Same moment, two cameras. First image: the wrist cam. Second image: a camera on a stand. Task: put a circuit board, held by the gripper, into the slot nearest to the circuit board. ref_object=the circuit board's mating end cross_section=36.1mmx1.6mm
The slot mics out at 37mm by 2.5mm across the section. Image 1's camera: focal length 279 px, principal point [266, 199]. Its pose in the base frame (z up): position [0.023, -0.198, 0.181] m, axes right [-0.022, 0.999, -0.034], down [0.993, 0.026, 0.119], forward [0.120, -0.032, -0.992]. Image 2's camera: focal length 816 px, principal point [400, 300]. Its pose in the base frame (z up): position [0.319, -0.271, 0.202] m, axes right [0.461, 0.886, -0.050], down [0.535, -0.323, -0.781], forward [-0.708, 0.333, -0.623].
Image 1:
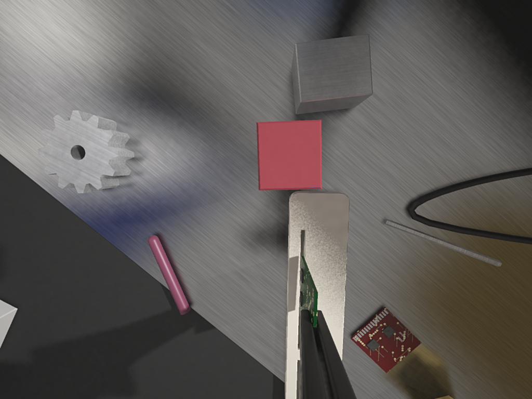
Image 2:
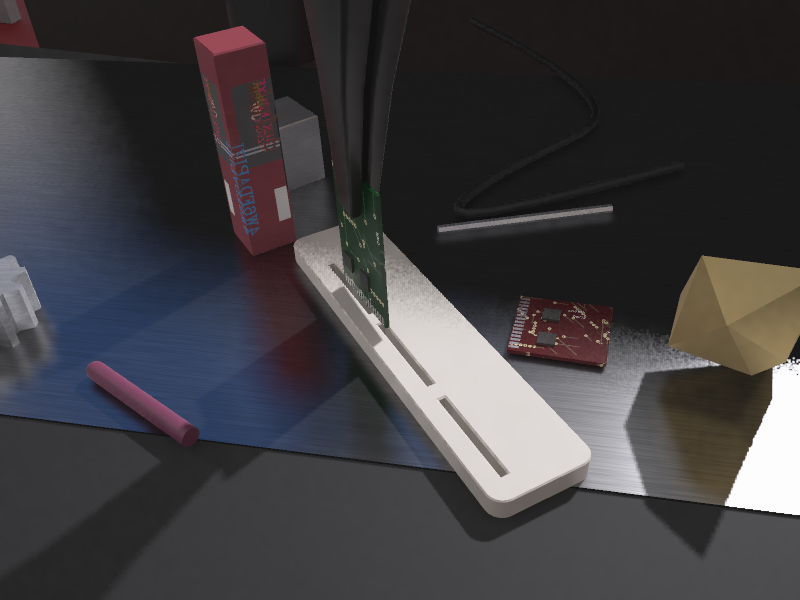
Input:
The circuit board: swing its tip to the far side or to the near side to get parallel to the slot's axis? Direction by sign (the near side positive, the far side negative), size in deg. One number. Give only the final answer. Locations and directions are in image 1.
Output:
1
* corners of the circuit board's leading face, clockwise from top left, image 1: [301, 255], [303, 255], [301, 310], [299, 310]
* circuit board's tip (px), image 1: [301, 283]
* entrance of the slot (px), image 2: [350, 286]
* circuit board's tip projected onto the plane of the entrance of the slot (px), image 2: [366, 308]
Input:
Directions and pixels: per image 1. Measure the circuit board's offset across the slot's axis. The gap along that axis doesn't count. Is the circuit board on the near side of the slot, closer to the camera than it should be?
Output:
No
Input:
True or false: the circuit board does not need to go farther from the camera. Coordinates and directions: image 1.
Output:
True
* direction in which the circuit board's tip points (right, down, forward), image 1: [0.02, -0.09, 1.00]
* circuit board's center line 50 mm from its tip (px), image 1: [313, 326]
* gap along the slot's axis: 3 mm
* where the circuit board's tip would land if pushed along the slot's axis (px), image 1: [300, 281]
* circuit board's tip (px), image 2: [366, 302]
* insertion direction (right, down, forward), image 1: [0.03, -0.12, 0.99]
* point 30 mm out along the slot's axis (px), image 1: [307, 277]
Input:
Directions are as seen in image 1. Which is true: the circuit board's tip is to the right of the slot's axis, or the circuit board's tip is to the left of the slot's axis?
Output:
left
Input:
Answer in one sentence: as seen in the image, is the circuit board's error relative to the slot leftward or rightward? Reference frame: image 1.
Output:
Its error is leftward.
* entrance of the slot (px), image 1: [302, 258]
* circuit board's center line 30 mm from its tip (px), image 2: [360, 234]
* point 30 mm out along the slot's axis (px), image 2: [343, 222]
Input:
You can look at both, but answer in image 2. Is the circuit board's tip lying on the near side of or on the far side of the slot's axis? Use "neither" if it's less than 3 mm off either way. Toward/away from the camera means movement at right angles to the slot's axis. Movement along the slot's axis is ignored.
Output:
near side
